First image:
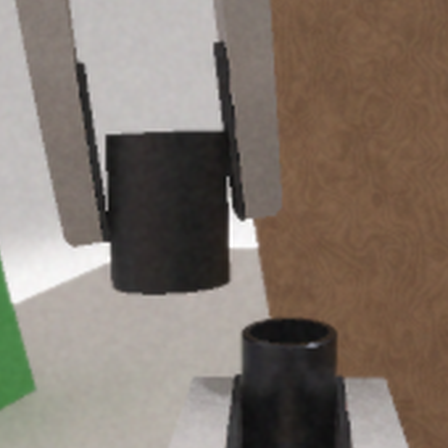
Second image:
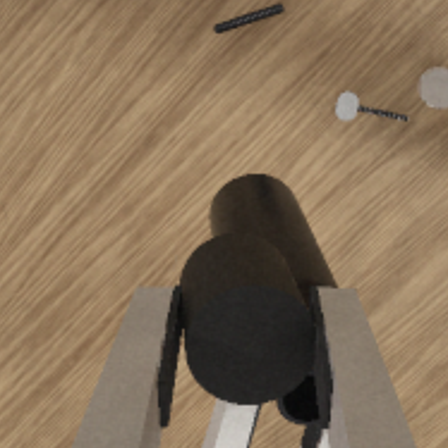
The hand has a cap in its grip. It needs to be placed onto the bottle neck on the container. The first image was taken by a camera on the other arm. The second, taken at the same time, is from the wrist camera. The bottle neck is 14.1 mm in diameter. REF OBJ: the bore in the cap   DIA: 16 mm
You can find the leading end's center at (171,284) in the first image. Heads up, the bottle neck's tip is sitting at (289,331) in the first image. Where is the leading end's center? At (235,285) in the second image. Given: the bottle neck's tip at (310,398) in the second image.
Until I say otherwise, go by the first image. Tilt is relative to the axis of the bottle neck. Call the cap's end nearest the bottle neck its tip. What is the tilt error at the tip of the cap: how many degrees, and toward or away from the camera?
5° toward the camera
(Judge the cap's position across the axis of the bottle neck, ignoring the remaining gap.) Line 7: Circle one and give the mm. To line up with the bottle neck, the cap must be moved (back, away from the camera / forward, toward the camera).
Forward, toward the camera, 25.0 mm
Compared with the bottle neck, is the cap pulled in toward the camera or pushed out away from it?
Pushed out
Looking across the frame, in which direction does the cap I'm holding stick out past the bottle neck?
To the left.
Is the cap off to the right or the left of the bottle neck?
It's off to the left.
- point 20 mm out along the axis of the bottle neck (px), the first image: (289,195)
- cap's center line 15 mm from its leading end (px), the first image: (167,197)
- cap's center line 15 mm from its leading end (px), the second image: (244,318)
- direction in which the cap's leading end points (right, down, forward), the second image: [-0.06, -0.46, 0.89]
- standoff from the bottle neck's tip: 1.0 mm
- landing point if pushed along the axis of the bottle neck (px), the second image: (234,282)
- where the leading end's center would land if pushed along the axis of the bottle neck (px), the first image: (171,289)
